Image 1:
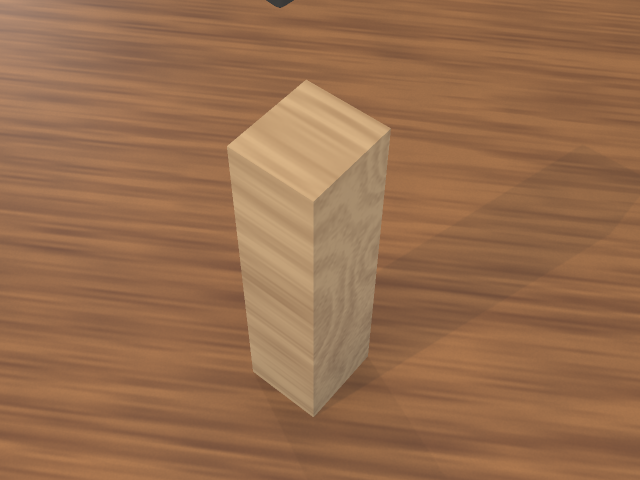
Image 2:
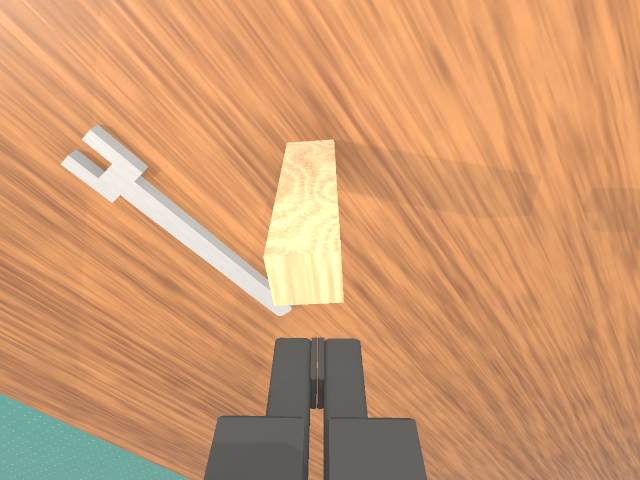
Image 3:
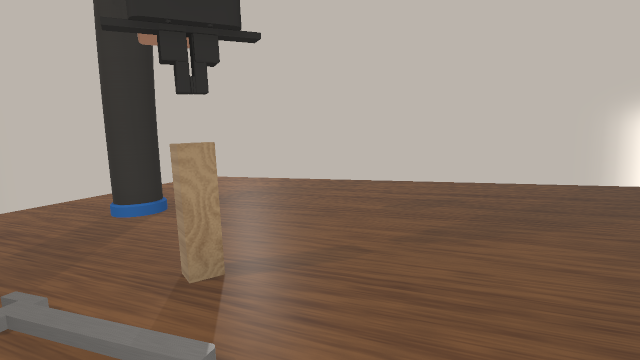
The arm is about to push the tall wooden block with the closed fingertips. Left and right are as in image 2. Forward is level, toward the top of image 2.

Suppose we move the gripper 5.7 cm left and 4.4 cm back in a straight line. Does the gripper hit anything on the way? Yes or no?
No
